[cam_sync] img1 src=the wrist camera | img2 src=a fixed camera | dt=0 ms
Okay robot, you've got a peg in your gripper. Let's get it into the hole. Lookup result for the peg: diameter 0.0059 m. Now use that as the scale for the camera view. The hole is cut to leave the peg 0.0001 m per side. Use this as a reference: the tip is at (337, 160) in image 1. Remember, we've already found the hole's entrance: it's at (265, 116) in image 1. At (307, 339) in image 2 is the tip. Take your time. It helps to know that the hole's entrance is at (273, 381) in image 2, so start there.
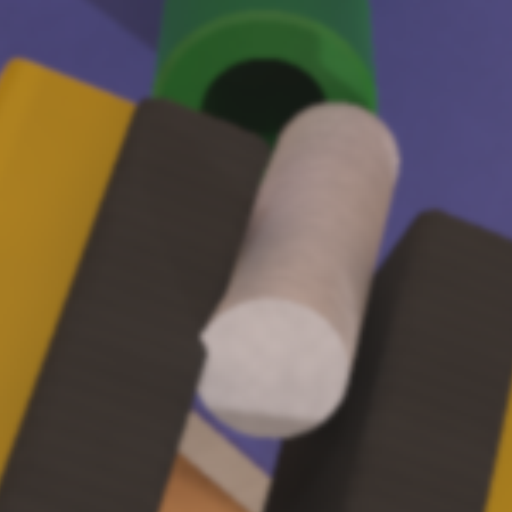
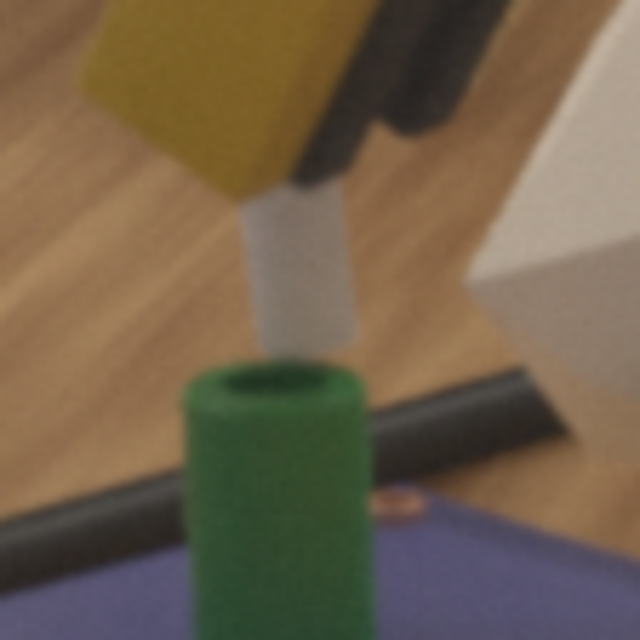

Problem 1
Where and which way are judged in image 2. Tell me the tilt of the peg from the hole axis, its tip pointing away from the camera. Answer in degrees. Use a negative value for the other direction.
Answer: 5

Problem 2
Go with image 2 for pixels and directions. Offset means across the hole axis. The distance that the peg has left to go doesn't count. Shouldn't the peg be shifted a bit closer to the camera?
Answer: Yes

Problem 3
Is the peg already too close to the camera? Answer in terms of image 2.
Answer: No

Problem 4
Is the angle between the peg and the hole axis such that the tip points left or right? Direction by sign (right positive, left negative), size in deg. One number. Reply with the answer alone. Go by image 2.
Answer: 4

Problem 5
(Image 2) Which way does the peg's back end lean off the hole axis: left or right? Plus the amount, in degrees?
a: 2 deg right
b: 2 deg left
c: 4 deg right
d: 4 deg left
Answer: d

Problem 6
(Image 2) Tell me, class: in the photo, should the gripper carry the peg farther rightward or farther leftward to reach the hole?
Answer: It should carry it farther leftward.

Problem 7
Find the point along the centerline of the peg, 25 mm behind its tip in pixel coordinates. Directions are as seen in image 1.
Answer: (283, 328)

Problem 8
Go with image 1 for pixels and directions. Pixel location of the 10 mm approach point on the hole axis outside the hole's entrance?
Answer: (263, 186)

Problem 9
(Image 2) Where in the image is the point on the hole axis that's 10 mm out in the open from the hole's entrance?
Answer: (265, 214)

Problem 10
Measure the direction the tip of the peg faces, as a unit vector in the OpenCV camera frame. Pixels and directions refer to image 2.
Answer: [0.11, 0.94, 0.32]

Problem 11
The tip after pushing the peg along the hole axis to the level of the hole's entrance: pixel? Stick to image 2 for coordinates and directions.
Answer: (309, 364)

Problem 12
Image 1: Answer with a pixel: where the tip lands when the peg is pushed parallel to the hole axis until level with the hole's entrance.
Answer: (337, 150)
